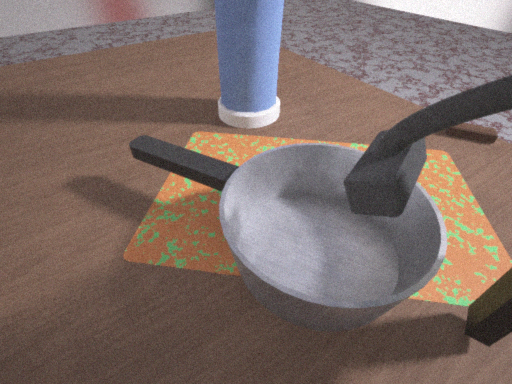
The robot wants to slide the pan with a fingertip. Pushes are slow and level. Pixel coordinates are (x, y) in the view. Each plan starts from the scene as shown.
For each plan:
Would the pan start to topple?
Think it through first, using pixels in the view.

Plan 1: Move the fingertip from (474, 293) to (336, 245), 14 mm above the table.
Center of mass: (311, 230)
The push is 14 mm up, and the edge of the base is 62 mm past the center of mass.
Tipping takes table friction over about 4.4, and most tables have less.
Answer: No

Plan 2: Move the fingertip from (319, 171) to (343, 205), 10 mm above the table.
Center of mass: (311, 230)
The push is 10 mm up, and the edge of the base is 74 mm past the center of mass.
Tipping takes table friction over about 7.4, and most tables have less.
Answer: No

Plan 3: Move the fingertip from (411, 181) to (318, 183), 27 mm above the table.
Center of mass: (311, 230)
The push is 27 mm up, and the edge of the base is 64 mm past the center of mass.
Tipping takes table friction over about 2.4, and most tables have less.
Answer: No

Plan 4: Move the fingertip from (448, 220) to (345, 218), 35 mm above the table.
Center of mass: (311, 230)
The push is 35 mm up, and the edge of the base is 62 mm past the center of mass.
Tipping takes table friction over about 1.8, and most tables have less.
Answer: No

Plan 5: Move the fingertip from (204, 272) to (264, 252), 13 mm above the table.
Center of mass: (311, 230)
The push is 13 mm up, and the edge of the base is 72 mm past the center of mass.
Tipping takes table friction over about 5.5, and most tables have less.
Answer: No

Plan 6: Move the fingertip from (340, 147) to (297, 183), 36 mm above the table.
Center of mass: (311, 230)
The push is 36 mm up, and the edge of the base is 66 mm past the center of mass.
Tipping takes table friction over about 1.8, and most tables have less.
Answer: No
